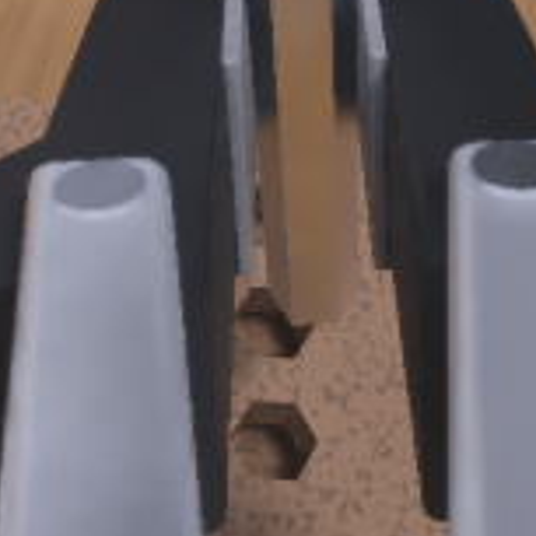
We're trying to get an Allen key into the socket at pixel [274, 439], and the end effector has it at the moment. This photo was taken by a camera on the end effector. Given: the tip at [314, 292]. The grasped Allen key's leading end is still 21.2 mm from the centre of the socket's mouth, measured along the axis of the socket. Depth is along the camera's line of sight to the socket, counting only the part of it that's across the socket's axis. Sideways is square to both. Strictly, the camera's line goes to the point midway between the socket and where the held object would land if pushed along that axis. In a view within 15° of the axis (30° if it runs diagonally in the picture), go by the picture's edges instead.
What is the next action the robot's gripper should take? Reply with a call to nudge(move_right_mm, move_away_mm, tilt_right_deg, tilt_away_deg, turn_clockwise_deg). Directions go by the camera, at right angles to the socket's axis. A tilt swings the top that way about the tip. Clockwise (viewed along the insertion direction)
nudge(2.5, -4.6, 15, 0, 0)
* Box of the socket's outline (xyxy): [232, 401, 316, 479]
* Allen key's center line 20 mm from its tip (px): [308, 152]
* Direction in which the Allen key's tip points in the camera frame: [0.02, 0.70, 0.71]
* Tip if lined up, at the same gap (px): [319, 348]
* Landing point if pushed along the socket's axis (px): [270, 387]
